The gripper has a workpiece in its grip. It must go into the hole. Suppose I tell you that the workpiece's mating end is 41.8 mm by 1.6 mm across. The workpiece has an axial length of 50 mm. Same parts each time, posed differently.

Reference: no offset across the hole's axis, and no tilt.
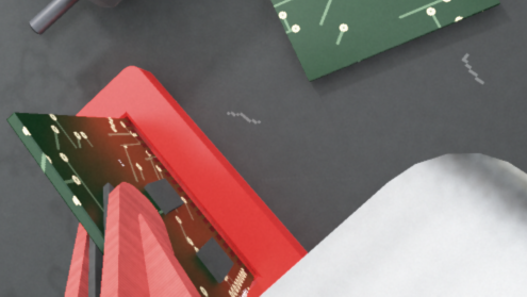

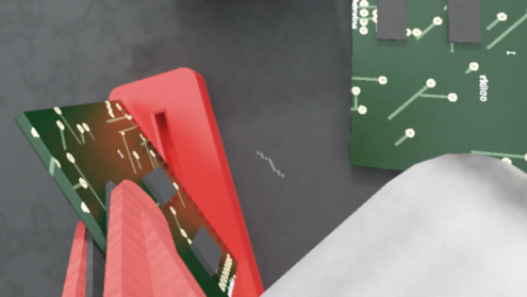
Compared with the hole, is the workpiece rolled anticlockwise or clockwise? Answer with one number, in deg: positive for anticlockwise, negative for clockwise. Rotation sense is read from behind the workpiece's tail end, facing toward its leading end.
22
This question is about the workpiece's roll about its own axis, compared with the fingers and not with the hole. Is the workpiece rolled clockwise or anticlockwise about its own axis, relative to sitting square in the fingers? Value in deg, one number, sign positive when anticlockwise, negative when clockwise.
-5
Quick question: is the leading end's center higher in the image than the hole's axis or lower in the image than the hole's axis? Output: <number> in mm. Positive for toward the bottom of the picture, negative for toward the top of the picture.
-6
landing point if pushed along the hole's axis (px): (176, 178)

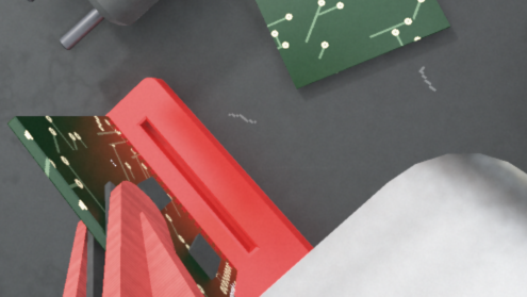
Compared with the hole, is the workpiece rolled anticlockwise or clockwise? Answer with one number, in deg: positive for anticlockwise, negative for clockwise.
0
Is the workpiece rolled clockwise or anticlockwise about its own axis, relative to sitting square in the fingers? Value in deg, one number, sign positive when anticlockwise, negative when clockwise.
0
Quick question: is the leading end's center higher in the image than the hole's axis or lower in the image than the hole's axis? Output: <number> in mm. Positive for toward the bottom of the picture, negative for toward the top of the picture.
-3
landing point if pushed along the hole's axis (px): (190, 173)

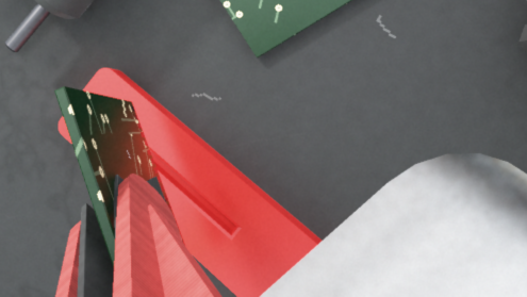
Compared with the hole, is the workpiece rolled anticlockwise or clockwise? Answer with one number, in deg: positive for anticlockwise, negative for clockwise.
-29
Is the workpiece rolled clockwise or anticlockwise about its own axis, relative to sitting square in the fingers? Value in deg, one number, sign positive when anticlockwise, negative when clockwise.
-21
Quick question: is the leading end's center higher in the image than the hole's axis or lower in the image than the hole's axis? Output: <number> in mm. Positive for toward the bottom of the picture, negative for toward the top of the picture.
2
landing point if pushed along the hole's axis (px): (176, 181)

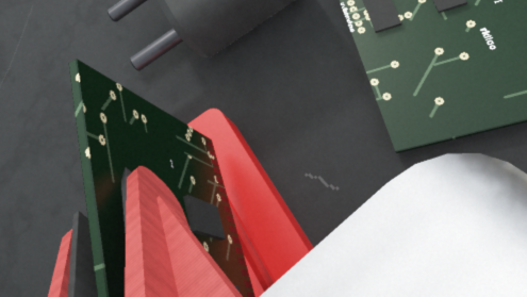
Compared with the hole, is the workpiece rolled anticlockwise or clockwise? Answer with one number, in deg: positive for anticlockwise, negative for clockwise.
-15
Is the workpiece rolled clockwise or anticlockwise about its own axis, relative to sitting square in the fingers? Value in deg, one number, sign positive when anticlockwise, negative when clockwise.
-22
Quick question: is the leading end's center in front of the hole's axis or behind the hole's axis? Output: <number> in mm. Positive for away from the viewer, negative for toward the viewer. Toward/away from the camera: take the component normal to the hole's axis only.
0
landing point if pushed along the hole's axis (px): (244, 242)

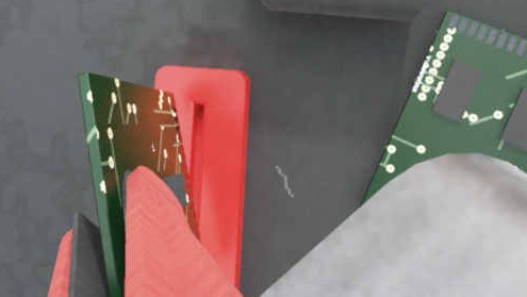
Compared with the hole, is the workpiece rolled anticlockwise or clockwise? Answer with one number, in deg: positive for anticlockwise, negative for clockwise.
16
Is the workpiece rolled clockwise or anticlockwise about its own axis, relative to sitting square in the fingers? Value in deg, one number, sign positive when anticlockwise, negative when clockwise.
-31
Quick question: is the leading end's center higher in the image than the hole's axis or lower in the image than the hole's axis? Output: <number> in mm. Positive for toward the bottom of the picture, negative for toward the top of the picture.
-4
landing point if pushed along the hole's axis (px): (197, 181)

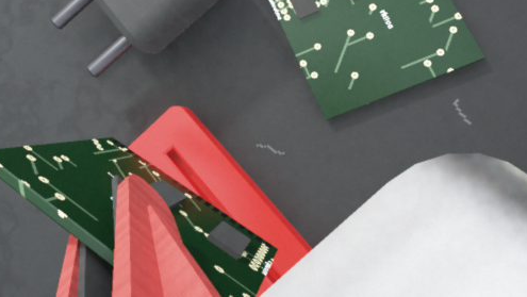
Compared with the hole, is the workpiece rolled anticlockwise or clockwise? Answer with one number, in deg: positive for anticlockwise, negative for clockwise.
18
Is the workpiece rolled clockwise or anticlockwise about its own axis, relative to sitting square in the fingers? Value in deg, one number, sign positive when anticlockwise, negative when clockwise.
18
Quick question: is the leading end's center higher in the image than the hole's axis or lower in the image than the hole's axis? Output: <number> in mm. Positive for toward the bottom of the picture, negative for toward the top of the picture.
-9
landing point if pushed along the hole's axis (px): (212, 180)

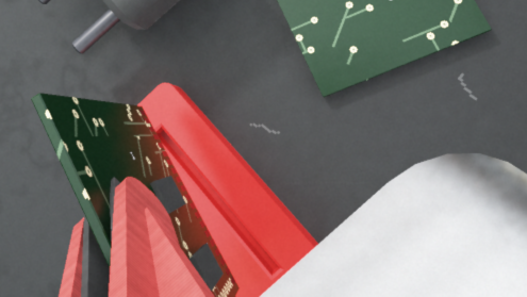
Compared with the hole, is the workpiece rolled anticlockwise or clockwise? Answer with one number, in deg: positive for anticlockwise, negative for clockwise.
-12
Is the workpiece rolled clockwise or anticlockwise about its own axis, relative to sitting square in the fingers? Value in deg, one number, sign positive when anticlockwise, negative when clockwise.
-12
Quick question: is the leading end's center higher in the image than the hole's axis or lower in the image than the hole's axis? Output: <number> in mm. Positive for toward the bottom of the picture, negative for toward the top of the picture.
-3
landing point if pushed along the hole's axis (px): (202, 185)
